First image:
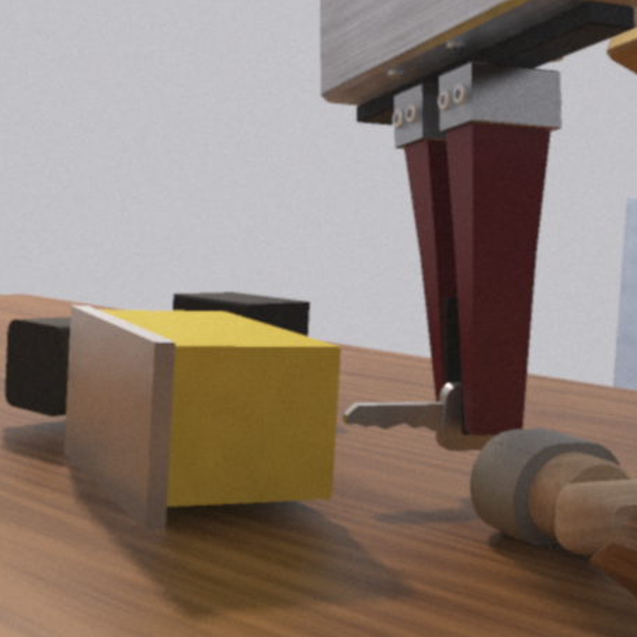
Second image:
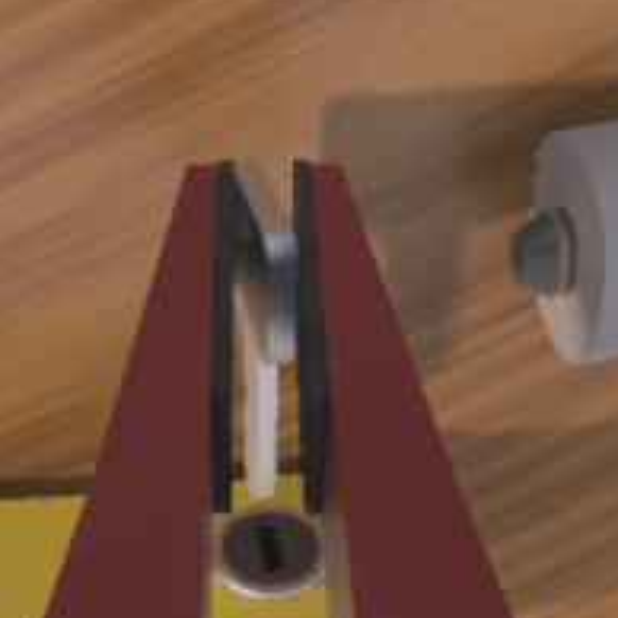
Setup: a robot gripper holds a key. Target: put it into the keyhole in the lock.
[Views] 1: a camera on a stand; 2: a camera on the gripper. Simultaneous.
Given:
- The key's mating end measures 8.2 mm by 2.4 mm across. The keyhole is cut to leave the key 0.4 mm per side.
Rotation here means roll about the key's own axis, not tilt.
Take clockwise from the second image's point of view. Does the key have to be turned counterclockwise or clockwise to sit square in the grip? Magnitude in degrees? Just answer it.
15° clockwise
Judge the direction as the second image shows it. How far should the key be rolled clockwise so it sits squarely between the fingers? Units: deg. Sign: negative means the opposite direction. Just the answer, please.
15
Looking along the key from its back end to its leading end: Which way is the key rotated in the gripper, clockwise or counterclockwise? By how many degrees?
15° counterclockwise
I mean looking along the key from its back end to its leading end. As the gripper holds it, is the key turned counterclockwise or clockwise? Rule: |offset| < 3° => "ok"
counterclockwise
